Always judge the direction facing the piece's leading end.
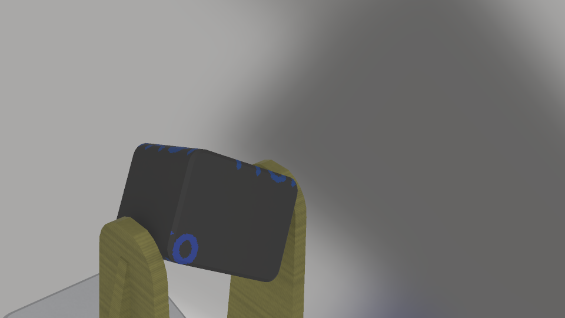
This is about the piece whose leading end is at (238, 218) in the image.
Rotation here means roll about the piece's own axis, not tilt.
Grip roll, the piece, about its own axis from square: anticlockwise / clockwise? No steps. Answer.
clockwise
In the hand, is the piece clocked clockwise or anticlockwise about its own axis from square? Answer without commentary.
clockwise
